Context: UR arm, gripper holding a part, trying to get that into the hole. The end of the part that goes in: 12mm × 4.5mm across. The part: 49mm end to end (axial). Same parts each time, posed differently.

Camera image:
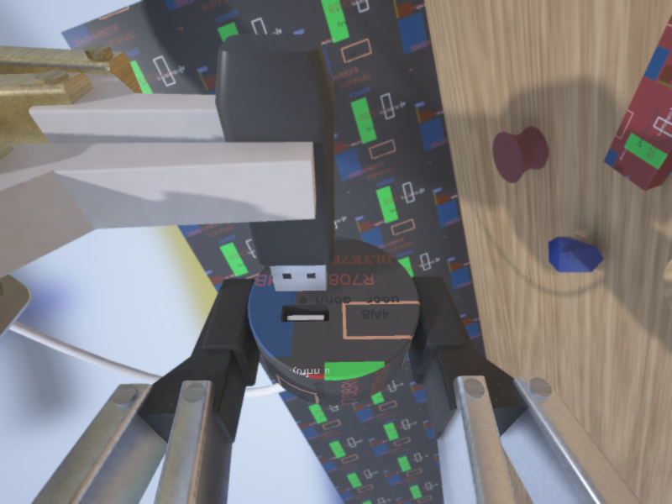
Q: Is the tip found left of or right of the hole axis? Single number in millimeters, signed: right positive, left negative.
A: 0

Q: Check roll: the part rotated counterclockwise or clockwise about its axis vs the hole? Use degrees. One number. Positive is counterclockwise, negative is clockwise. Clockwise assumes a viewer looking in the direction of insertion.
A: 0

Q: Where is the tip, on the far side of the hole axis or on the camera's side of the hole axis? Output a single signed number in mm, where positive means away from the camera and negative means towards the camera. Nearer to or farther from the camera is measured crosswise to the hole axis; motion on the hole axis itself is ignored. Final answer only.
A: 0

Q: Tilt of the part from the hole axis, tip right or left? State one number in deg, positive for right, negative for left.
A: 0
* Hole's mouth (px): (305, 313)
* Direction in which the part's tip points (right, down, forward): [-0.01, 0.69, 0.73]

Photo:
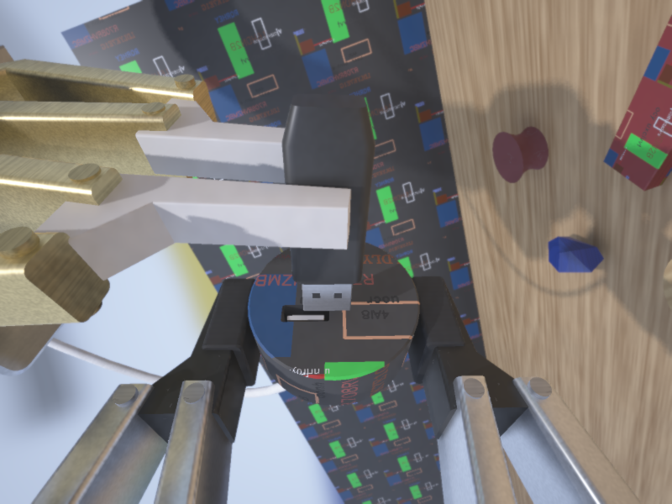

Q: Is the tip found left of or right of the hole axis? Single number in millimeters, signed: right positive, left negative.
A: 6

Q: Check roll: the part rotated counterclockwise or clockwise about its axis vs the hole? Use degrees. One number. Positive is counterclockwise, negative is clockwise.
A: 1

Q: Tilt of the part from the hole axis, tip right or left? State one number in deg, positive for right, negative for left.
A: -2
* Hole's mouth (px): (305, 313)
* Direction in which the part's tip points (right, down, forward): [-0.03, 0.78, 0.63]

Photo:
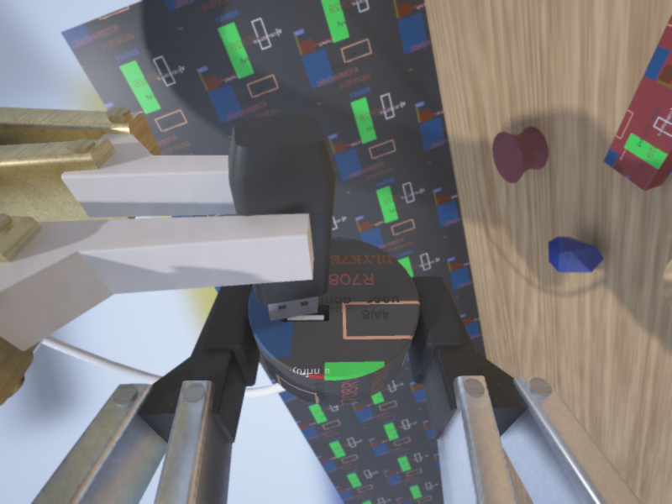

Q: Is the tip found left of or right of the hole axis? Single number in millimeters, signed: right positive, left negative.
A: -3

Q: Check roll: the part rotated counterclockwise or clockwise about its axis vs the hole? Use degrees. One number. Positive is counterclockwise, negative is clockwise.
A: 12

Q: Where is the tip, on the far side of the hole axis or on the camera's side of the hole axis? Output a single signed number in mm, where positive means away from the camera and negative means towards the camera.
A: 0

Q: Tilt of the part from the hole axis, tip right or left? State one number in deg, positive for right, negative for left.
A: -3
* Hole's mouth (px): (305, 313)
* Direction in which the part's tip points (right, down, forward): [-0.07, 0.64, 0.76]

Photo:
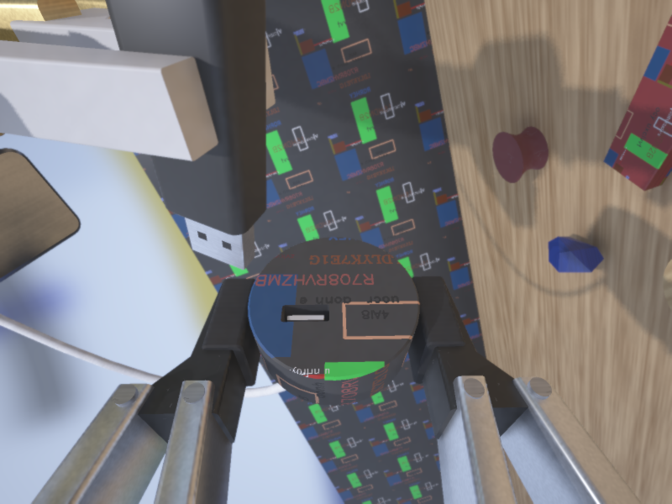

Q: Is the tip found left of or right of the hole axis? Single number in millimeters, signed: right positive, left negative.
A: -15

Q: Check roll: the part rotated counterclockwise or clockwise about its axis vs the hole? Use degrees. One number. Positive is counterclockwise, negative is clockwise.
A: -21

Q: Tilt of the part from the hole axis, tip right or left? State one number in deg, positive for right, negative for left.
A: -8
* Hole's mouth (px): (305, 313)
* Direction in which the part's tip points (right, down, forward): [-0.16, 0.68, 0.72]
